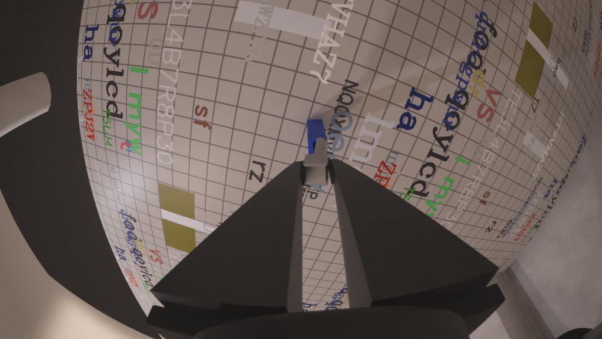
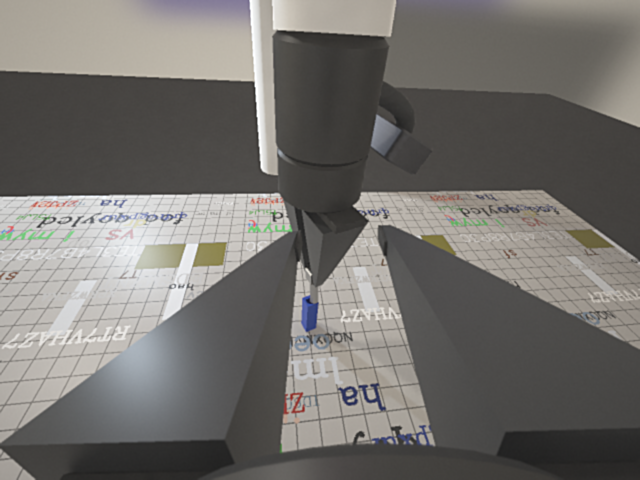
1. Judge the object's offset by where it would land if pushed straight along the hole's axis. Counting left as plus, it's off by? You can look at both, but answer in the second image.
-4 mm
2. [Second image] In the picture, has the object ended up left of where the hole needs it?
No
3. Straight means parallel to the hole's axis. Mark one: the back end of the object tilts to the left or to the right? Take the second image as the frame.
left
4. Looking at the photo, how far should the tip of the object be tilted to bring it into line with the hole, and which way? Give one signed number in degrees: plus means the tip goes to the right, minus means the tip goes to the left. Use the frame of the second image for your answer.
-4°
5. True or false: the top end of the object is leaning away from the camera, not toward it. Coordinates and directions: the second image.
True
